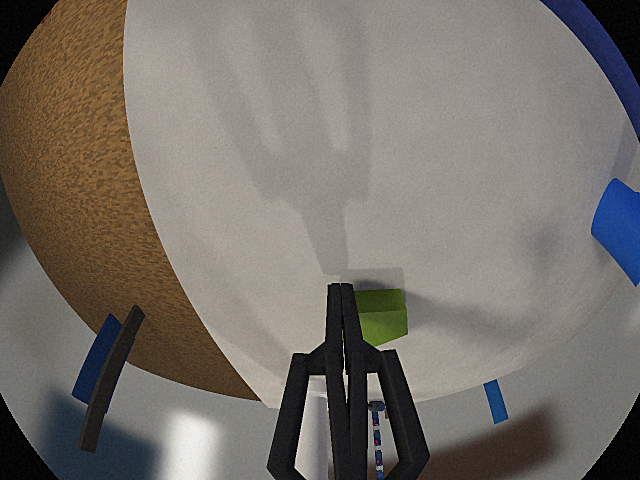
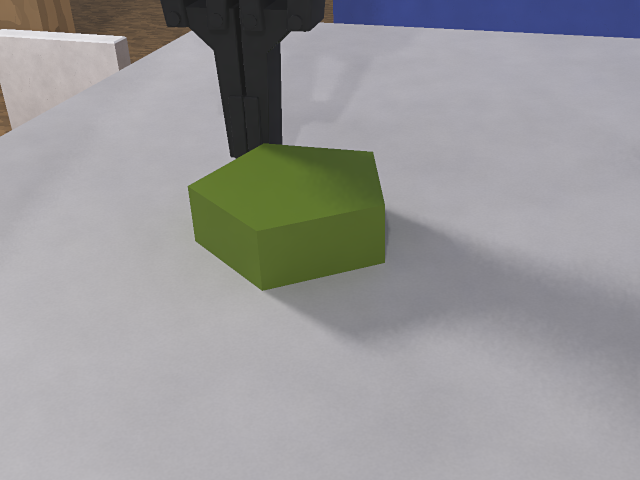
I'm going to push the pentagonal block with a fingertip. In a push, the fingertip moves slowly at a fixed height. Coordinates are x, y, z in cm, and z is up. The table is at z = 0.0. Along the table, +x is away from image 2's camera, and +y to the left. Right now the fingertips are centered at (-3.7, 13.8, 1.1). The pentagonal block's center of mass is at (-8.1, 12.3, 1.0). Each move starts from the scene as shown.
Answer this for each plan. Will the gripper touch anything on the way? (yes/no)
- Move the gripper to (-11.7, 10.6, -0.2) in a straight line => yes
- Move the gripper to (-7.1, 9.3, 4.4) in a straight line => yes
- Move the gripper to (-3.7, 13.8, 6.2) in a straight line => no
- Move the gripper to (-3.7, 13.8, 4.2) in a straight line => no
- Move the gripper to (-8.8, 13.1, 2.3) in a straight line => yes
